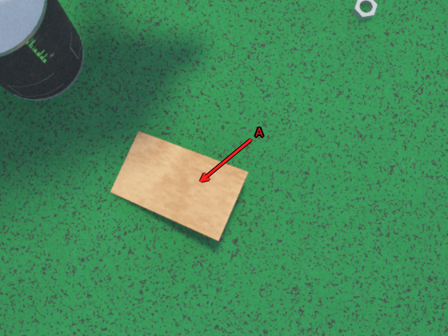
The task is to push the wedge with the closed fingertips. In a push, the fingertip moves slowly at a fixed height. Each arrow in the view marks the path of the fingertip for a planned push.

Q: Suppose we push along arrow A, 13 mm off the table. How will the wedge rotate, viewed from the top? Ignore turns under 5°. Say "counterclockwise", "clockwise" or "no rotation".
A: no rotation
